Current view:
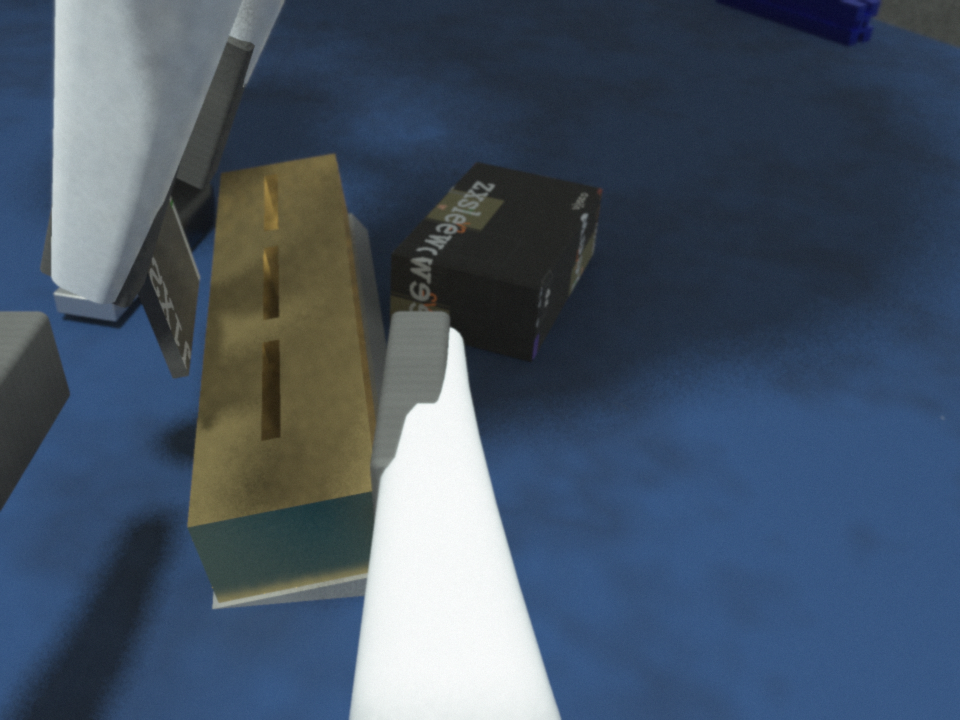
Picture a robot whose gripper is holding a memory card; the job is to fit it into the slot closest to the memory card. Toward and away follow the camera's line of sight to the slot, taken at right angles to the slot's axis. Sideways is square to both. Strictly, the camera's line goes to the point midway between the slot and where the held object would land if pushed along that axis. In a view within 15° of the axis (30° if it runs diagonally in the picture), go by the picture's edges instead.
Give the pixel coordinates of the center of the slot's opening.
(271, 386)
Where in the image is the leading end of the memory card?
(187, 325)
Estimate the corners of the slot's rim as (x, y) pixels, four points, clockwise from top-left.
(262, 342), (279, 339), (280, 437), (261, 441)
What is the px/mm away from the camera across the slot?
3.9
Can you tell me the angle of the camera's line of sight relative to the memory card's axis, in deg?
58°
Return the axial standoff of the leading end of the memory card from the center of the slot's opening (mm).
15.6 mm
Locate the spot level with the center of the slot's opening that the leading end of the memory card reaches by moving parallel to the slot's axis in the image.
(217, 410)
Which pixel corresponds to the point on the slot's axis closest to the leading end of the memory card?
(245, 302)
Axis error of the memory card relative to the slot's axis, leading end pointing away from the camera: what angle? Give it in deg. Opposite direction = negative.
1
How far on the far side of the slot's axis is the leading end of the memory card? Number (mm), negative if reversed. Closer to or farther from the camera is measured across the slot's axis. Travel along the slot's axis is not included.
-1.5
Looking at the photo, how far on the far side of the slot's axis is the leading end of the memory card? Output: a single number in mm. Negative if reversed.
-1.5
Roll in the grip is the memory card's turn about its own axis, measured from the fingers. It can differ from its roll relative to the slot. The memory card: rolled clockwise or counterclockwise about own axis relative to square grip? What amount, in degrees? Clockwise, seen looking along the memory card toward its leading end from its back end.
counterclockwise, 19°
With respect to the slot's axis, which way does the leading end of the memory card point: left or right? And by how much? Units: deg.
right, 1°
